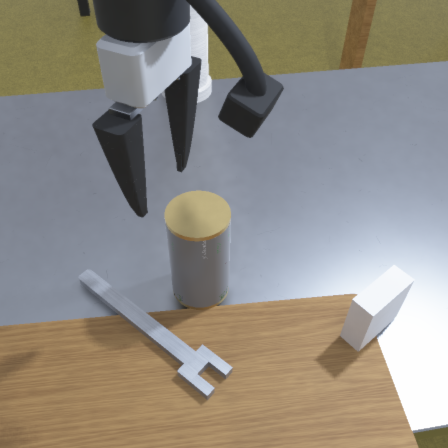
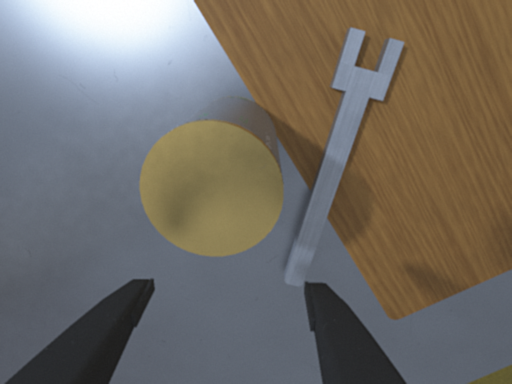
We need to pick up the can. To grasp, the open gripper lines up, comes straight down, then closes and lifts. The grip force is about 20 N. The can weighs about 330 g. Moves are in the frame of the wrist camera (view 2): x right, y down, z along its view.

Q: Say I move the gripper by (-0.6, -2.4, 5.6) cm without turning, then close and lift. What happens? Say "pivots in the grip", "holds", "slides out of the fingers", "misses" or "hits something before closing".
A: slides out of the fingers
